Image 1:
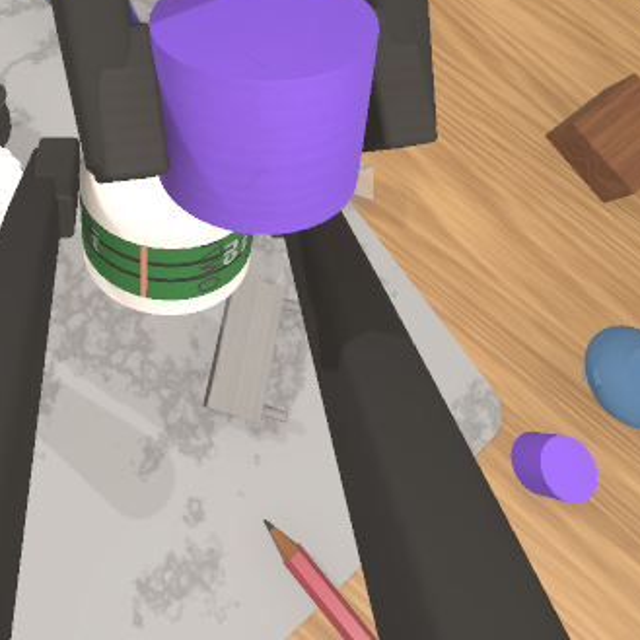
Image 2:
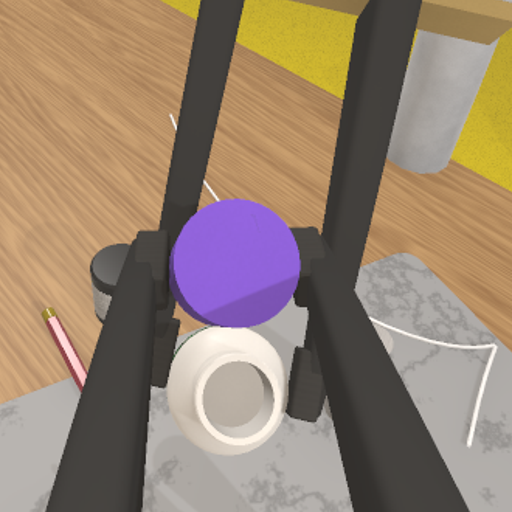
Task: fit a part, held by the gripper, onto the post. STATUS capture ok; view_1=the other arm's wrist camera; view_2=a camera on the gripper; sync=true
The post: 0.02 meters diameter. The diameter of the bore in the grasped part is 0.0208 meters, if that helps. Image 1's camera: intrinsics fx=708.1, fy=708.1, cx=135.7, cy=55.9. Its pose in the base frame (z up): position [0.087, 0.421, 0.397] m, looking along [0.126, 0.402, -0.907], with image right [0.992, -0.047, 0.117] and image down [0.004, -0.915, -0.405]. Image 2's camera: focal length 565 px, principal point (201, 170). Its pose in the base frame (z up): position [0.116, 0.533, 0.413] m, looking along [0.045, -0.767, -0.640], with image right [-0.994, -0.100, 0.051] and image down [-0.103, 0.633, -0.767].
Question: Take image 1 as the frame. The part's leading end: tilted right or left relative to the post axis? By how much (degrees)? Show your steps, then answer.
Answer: Leading end at (255, 163)
20 mm back along its center line: (260, 30)
If it were straight, that would be at (270, 30)
The difference has a component of 10.1 px left
At about 8.75 px/mm, that's 10.1 / 8.75 = 1.2 mm
Its rear end leans asin(1.2 / 20) = 3° that way, so its leading end points right
So: 3° right

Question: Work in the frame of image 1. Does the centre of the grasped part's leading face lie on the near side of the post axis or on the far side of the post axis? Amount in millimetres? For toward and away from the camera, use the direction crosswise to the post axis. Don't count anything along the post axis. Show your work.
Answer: Leading end at (255, 163), post at (172, 58)
Gap along the axis ≈ 0.9 mm
Pushed straight on, it lands at (254, 168)
Its miss has a component of 102.3 px to the near side
Scale that way ≈ 3.98 px/mm
Offset = 102.3 / 3.98 = 25.7 mm
So: 25.7 mm to the near side
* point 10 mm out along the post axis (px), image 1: (174, 4)
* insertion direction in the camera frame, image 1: [0.00, 0.85, 0.53]
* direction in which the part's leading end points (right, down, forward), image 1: [0.06, 0.85, 0.53]
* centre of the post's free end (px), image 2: (238, 399)
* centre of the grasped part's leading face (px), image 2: (221, 270)
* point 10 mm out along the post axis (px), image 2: (244, 404)
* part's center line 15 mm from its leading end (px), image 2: (232, 264)
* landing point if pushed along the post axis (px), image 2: (221, 271)

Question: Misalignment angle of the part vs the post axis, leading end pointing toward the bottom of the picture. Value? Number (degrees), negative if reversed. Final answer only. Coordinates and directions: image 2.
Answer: -1
